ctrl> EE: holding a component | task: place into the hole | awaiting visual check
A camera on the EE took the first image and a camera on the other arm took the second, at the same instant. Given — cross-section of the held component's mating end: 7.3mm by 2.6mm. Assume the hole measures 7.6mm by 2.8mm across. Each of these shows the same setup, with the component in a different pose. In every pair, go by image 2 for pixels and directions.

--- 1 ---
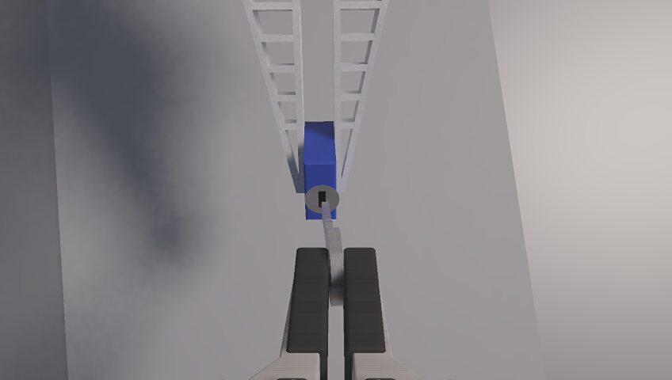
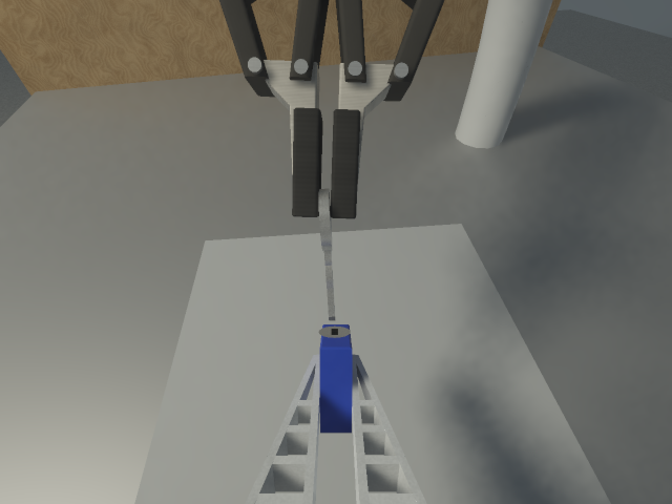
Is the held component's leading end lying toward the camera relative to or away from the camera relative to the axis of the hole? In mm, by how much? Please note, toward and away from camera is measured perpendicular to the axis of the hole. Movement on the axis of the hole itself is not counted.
toward, 1 mm
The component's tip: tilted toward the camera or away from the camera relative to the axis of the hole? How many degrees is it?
away, 11°
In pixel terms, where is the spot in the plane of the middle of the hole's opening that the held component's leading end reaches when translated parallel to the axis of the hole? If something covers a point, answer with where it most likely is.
(332, 332)

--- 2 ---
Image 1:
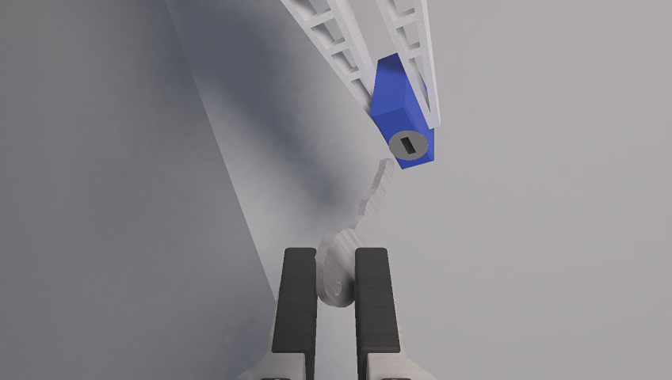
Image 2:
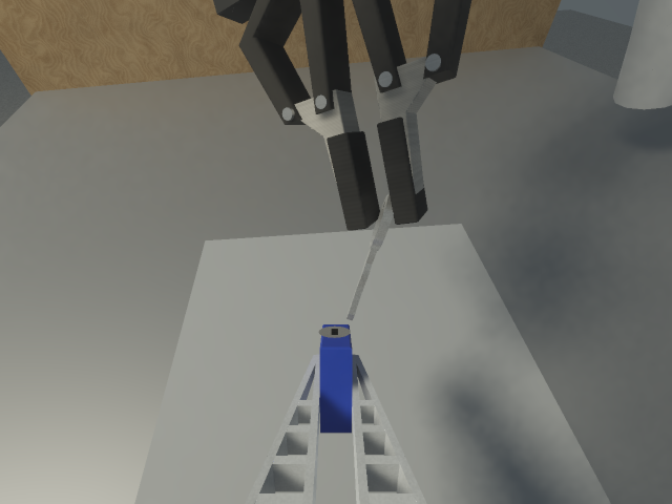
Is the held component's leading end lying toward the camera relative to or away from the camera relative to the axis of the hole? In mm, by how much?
toward, 1 mm
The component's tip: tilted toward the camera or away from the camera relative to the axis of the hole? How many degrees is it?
toward, 2°
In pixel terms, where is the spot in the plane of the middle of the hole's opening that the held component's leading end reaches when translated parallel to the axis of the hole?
(349, 332)

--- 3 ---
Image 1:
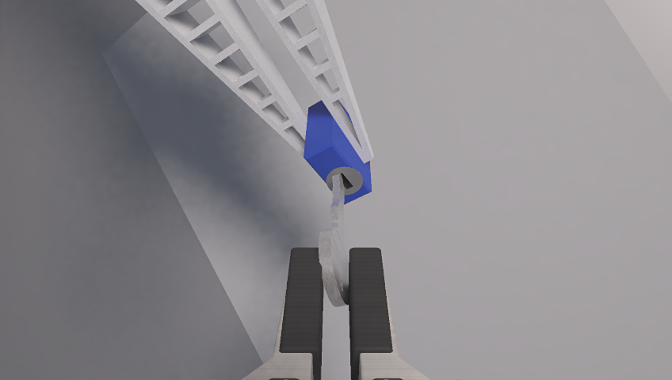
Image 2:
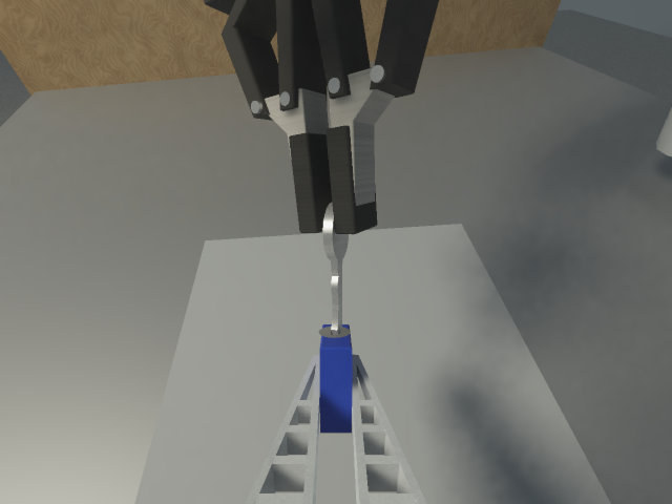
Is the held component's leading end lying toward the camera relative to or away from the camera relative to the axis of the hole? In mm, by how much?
toward, 3 mm
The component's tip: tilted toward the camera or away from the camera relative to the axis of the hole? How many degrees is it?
away, 1°
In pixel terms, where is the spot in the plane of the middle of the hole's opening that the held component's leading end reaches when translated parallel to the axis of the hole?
(336, 334)

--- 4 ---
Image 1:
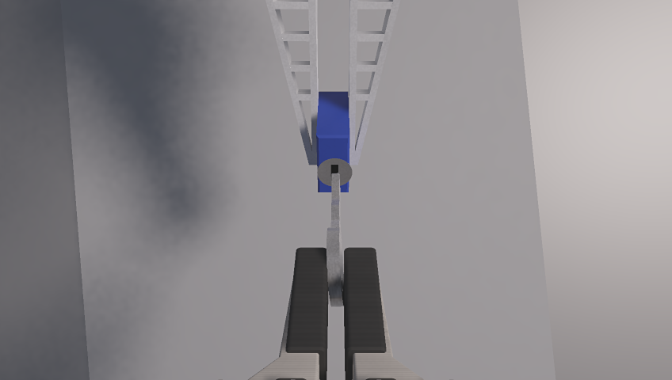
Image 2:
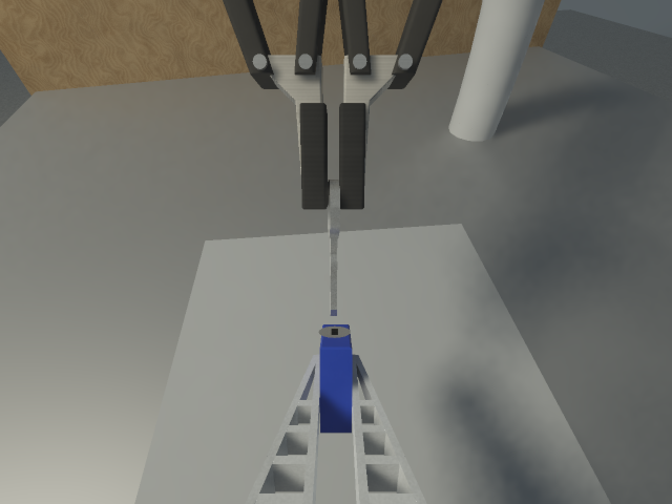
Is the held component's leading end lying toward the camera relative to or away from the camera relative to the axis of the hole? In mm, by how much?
toward, 5 mm
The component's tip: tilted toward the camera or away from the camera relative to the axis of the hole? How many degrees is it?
toward, 3°
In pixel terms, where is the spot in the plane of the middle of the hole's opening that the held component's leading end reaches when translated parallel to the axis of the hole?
(333, 336)

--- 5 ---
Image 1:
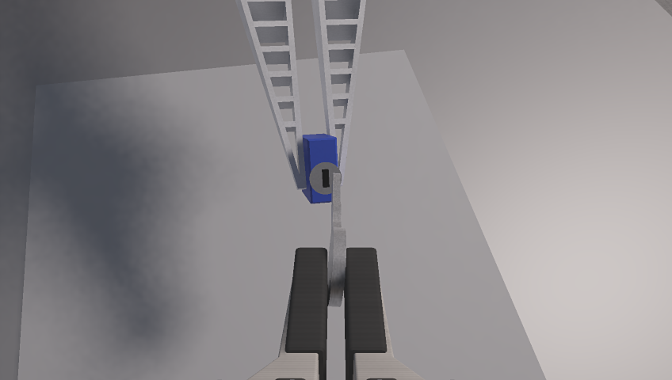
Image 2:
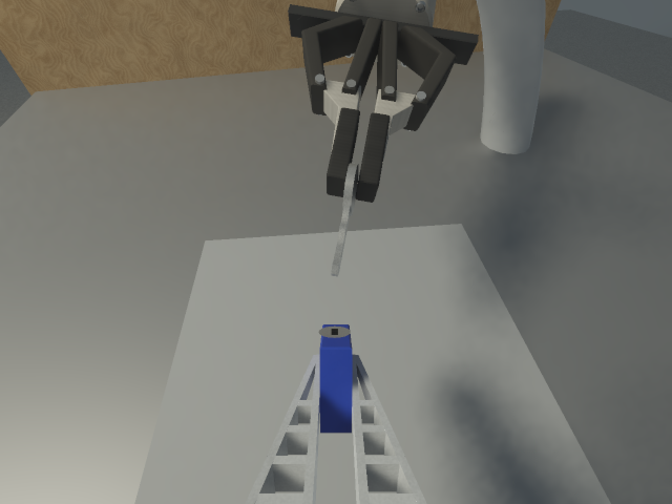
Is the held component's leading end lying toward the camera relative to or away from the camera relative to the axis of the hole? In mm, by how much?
toward, 4 mm
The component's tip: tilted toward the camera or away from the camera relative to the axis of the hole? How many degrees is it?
toward, 32°
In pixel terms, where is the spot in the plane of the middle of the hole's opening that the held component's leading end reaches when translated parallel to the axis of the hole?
(334, 335)
